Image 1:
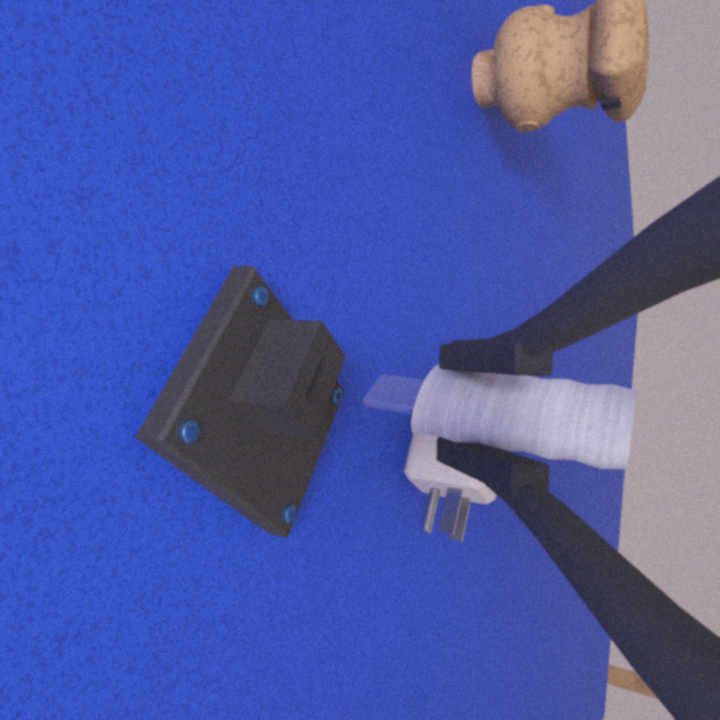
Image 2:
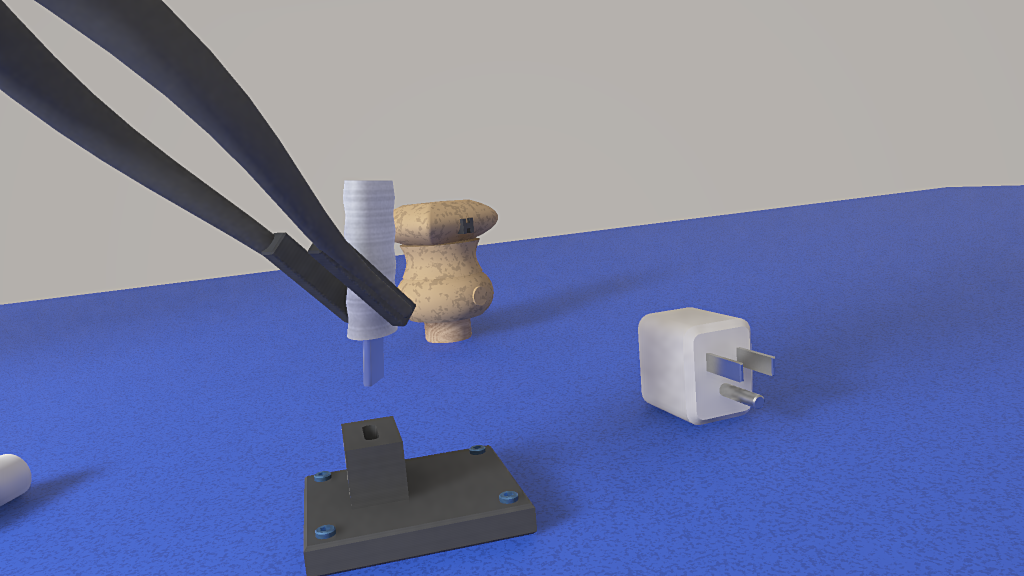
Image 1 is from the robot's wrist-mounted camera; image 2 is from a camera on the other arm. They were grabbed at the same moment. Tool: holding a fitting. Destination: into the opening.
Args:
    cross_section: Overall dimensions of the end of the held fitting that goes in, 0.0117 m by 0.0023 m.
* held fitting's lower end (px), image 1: (373, 389)
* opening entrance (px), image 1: (317, 379)
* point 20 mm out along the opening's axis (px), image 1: (391, 385)
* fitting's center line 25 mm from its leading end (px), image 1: (478, 405)
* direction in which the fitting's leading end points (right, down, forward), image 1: [-0.89, -0.11, 0.44]
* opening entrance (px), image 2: (370, 432)
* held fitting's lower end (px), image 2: (374, 381)
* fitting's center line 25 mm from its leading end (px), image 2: (371, 292)
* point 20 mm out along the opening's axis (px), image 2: (362, 362)
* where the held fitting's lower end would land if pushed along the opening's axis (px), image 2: (379, 430)
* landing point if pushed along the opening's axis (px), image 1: (321, 385)
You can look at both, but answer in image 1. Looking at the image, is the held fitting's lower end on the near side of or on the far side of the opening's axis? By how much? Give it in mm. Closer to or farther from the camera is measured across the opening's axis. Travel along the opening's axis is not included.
2.2 mm to the far side
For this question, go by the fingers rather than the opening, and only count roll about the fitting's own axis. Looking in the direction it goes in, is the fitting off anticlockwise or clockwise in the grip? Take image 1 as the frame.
anticlockwise
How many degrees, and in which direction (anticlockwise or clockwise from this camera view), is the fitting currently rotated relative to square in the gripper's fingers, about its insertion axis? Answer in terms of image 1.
31°, anticlockwise
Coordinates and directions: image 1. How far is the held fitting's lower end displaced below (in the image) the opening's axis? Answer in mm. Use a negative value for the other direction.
+1.4
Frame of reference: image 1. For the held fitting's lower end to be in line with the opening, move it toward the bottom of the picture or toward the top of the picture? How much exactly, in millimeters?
1.4 mm up
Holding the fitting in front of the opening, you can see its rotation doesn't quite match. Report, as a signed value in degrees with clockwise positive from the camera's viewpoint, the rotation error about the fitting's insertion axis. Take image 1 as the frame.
+25 degrees
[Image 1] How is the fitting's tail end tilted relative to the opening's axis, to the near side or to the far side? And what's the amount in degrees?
3 deg to the far side
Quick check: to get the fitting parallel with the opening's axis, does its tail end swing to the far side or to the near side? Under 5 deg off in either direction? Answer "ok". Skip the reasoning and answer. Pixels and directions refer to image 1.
ok
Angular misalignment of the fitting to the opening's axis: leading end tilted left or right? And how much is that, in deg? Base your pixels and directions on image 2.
5 deg left
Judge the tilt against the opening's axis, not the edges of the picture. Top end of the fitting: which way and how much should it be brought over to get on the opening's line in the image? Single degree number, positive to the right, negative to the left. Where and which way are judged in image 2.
-5°
